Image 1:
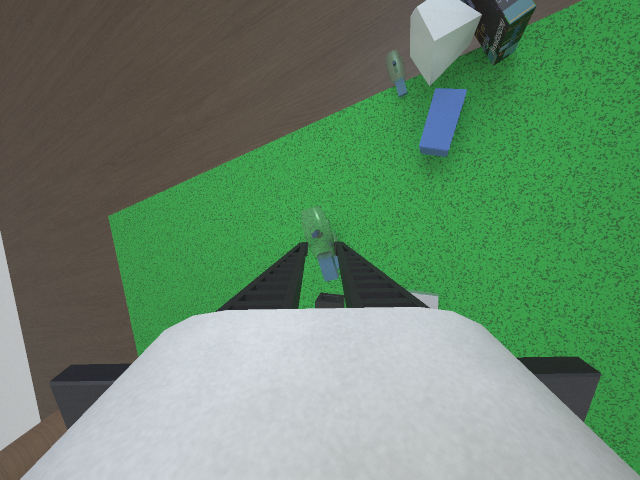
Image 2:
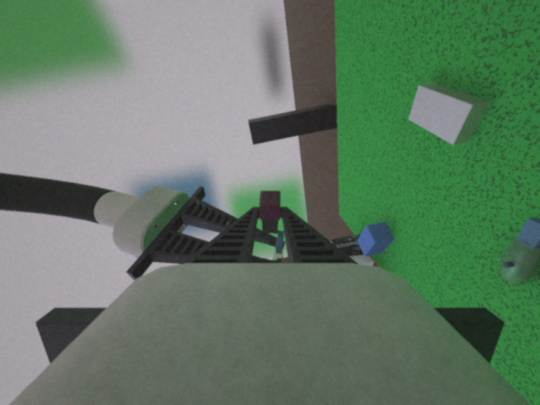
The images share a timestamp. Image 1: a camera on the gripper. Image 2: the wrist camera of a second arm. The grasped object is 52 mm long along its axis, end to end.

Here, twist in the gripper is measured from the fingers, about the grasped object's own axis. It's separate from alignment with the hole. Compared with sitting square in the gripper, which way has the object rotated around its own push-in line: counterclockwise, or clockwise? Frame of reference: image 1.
It has rotated clockwise, by 13 degrees.
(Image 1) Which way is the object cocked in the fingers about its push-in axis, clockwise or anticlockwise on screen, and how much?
clockwise, 13°
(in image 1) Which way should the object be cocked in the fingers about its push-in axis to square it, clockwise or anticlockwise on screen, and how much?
anticlockwise, 13°
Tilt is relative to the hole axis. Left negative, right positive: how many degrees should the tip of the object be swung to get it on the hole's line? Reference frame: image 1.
-16°
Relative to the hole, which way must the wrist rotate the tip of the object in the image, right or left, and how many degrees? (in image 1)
Left, 16 degrees
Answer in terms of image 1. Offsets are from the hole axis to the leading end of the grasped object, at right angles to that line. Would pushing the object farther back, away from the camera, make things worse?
Yes
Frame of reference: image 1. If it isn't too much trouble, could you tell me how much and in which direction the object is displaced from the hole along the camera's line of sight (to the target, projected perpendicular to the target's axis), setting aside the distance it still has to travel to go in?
9.3 mm away from the camera
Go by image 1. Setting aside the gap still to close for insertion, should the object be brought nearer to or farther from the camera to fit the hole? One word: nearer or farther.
nearer
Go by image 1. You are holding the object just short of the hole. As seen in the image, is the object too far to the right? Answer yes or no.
Yes
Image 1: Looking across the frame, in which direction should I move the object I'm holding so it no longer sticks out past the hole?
To the left.
